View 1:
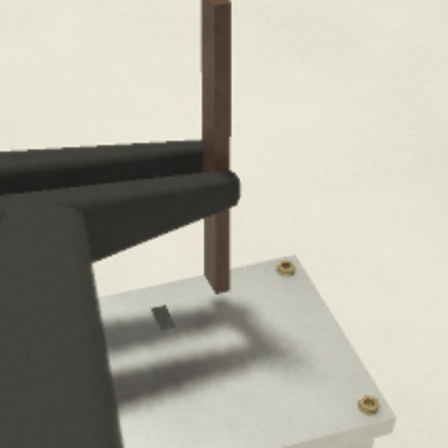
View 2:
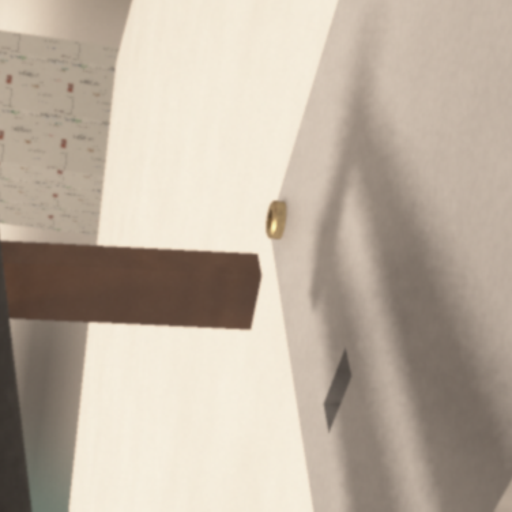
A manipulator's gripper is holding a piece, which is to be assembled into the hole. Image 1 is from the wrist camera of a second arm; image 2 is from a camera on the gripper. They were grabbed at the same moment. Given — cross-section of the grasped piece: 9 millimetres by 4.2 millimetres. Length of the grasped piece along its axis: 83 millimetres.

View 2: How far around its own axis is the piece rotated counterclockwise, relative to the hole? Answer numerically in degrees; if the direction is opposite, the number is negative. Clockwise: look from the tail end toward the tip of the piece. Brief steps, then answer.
Across its tip, its midline runs from (249, 318) to (260, 264)
Matched to the hole, that would run from (249, 318) to (260, 264)
So it's rolled about 0°
Answer: 0

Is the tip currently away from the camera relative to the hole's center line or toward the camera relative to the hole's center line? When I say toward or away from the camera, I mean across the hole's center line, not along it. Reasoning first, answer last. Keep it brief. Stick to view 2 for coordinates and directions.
View 2: tip at (254, 292), hole at (337, 390)
View 1: tip at (216, 283), hole at (163, 317)
Let g be the gap along the axis, d the offset away from view 2's camera, and s the offset downward in view 2
s ≈ -10.2 mm
In view 2 it looks 10.9 mm out along the axis: 0.96 g + 0.29 d + 0.01 s = 10.9
In view 1 it looks 14.8 mm across the axis (right is positive): 0.46 d - 0.89 s = 14.8
Solving: g = 7.7 mm, d = 12.4 mm
Answer: away

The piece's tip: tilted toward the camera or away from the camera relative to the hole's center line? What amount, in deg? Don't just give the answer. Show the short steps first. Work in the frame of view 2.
Tip at (254, 292)
20 mm back along its center line: (92, 284)
If it were straight, that would be at (94, 271)
The difference has a component of 0.4 px away from the camera
At about 0.63 px/mm, that's 0.4 / 0.63 = 0.6 mm
Its tail end leans asin(0.6 / 20) = 2° that way, so its tip points toward the camera
Answer: toward, 2 deg
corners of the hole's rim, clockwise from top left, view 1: (150, 308), (165, 305), (176, 327), (160, 330)
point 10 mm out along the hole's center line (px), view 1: (163, 291)
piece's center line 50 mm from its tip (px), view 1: (216, 125)
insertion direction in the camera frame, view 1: [-0.02, 0.65, 0.76]
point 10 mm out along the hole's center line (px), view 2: (249, 379)
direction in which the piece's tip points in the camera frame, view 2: [1.00, 0.05, 0.04]
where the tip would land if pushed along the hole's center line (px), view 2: (316, 300)
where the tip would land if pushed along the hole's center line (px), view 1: (215, 303)

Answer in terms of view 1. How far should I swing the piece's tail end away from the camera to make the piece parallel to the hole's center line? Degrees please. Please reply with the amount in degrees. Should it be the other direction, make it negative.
-4

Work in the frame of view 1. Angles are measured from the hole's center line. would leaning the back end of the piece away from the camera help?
no
